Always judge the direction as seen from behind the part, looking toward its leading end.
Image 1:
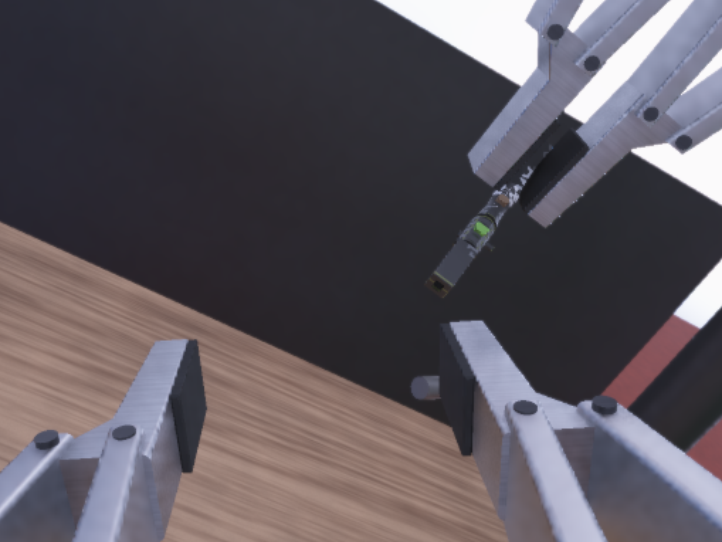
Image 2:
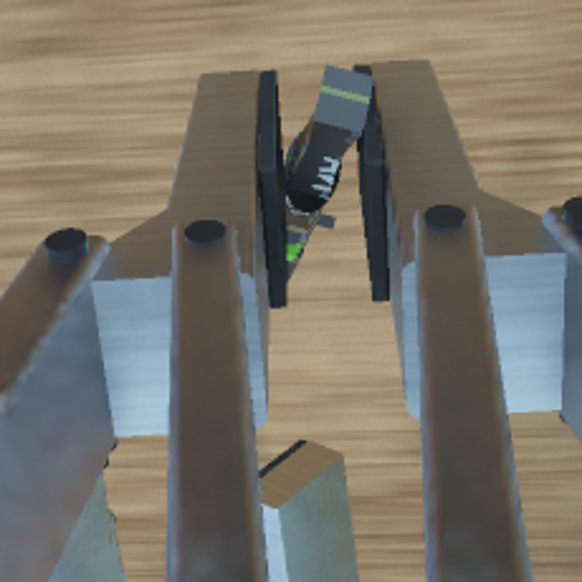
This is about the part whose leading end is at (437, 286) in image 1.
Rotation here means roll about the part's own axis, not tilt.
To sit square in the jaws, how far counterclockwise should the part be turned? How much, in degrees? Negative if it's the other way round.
15
